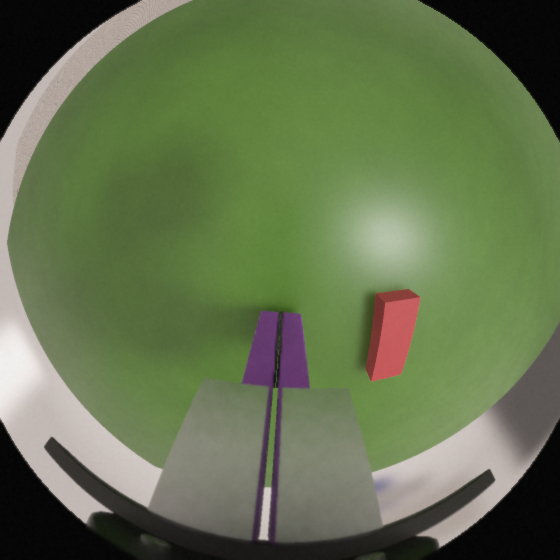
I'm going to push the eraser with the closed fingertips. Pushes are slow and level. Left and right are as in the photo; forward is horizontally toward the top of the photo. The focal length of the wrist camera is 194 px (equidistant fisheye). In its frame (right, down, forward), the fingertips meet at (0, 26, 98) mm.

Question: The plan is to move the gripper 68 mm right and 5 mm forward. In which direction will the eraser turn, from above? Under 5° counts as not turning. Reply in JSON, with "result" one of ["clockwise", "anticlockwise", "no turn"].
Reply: {"result": "clockwise"}

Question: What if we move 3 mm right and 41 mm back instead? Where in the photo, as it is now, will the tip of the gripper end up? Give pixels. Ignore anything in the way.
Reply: (284, 382)
